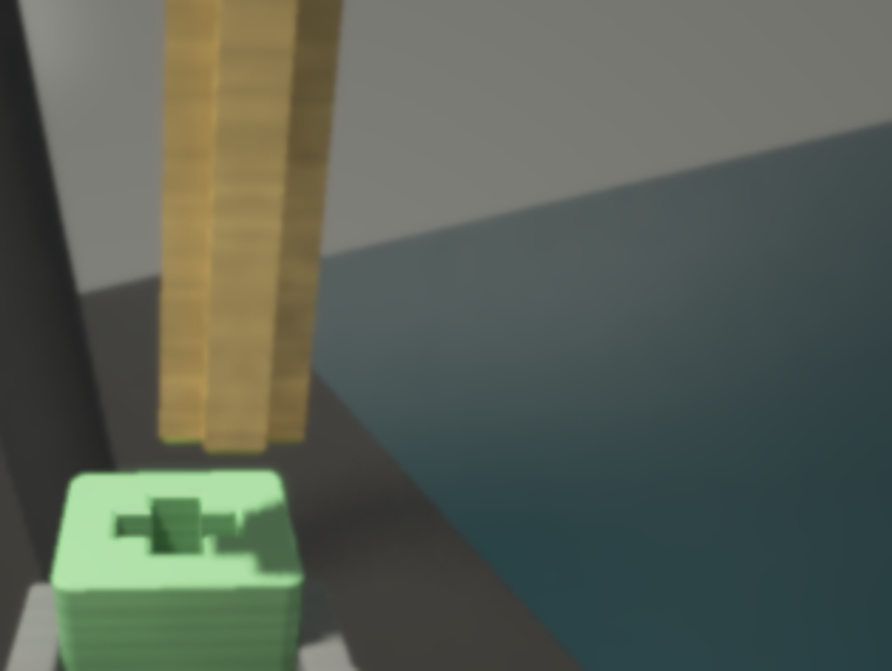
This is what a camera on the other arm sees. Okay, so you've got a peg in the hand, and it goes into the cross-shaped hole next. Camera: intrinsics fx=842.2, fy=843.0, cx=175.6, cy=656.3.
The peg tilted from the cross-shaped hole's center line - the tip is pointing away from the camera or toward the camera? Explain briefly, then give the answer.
If it were straight, the peg would be seen about 67° from end-on
It's seen about 77° from end-on
Its back end leans 77 - 67 = 10° away from the camera, so its tip points toward the camera
Answer: Toward
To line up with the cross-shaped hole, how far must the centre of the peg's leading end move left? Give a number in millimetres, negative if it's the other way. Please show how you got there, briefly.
Tip at (229, 437), cross-shaped hole at (176, 521)
Gap along the axis ≈ 10.7 mm
Pushed straight in, it lands at (226, 550)
Its miss has a component of 50.4 px right
Scale that way ≈ 10.85 px/mm
Offset = 50.4 / 10.85 = 4.6 mm
Answer: 4.6
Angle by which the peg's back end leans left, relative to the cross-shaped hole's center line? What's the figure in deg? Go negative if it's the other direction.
-2
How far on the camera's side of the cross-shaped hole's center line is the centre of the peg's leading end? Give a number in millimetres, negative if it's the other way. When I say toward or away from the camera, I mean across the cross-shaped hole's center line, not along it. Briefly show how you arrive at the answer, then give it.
Tip at (229, 437), cross-shaped hole at (176, 521)
Gap along the axis ≈ 10.7 mm
Pushed straight in, it lands at (226, 550)
Its miss has a component of 29.4 px toward the camera
Scale that way ≈ 5.39 px/mm
Offset = 29.4 / 5.39 = 5.5 mm
Answer: 5.5
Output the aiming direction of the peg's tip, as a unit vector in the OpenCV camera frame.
[-0.02, 0.88, 0.47]
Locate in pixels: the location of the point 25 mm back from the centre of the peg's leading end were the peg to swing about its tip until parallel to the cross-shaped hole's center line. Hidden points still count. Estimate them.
(238, 63)
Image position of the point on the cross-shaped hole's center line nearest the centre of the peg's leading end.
(174, 412)
